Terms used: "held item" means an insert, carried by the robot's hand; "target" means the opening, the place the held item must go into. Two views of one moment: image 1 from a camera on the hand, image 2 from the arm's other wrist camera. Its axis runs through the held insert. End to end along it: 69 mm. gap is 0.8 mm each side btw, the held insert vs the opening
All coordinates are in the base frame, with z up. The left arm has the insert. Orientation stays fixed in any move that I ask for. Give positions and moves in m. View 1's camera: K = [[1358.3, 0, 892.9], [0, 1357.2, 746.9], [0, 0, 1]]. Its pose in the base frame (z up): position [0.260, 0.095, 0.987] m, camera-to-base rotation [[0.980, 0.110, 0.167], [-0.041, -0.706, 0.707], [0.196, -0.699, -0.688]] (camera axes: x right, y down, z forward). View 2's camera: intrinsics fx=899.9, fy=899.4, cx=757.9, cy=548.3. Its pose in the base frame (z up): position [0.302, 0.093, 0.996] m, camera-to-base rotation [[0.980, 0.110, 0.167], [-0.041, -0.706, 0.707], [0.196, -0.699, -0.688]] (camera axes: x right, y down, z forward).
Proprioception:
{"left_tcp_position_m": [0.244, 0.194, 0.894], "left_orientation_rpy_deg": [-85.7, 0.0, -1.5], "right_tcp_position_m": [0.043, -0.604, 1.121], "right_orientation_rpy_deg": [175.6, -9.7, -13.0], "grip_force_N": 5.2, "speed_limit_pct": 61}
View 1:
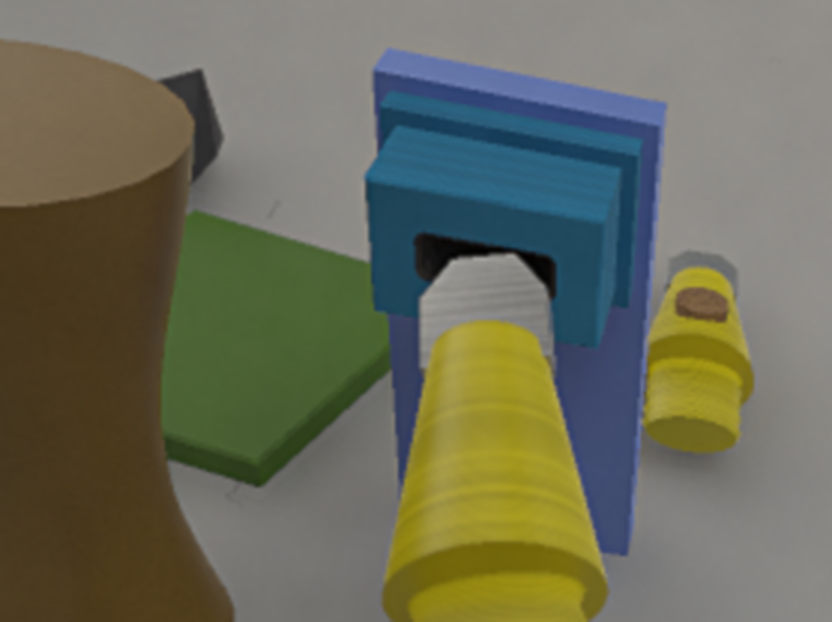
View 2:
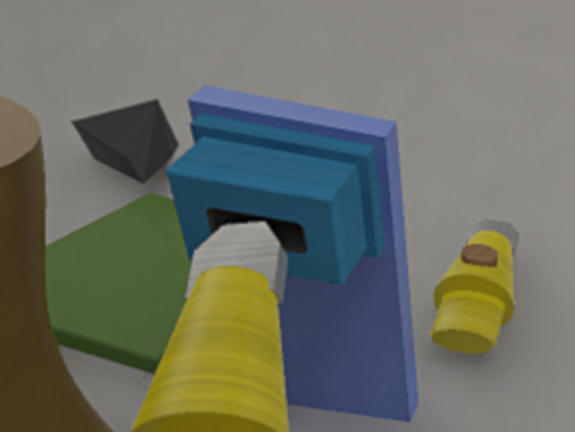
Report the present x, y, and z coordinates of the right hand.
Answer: [0.043, -0.604, 1.121]

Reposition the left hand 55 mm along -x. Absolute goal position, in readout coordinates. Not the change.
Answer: [0.189, 0.194, 0.894]

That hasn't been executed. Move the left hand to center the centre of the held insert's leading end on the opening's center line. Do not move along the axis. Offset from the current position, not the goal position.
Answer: [-0.001, 0.000, -0.004]
